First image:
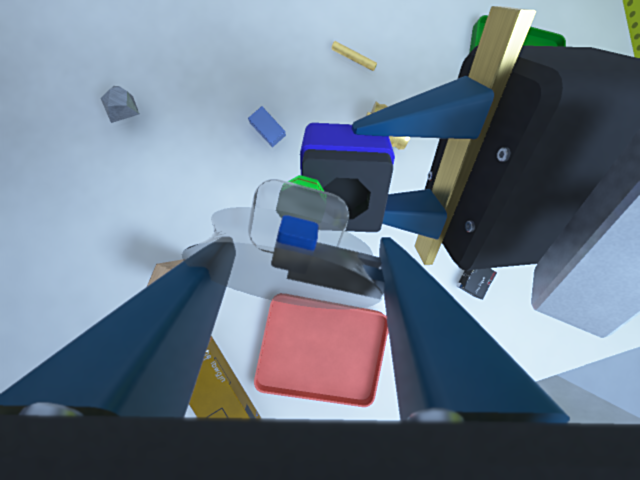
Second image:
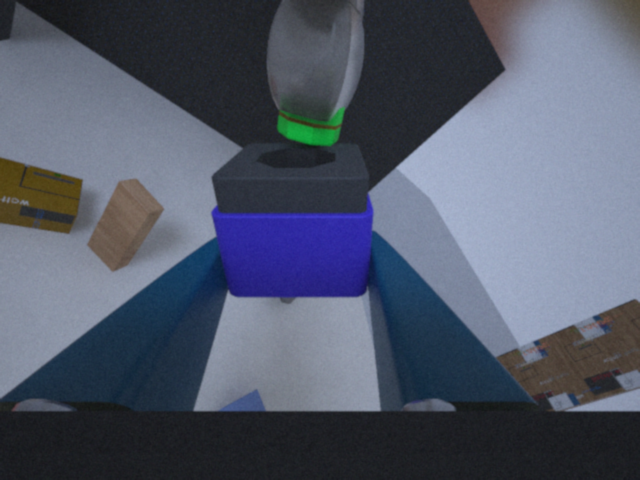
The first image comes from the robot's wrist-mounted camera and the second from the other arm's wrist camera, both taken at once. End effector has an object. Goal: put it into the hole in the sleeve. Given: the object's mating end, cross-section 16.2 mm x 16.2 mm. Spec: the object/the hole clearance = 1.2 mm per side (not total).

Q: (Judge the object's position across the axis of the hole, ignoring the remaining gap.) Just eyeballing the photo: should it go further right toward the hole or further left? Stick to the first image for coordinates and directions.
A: It should go further right.

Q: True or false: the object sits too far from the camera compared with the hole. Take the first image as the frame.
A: False

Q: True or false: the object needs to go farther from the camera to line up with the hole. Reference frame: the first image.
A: True

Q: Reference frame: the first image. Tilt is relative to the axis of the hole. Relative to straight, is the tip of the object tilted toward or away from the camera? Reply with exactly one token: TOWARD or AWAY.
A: AWAY

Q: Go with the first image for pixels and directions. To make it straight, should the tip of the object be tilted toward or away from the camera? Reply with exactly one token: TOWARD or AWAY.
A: TOWARD

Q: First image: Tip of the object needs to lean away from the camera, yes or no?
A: No
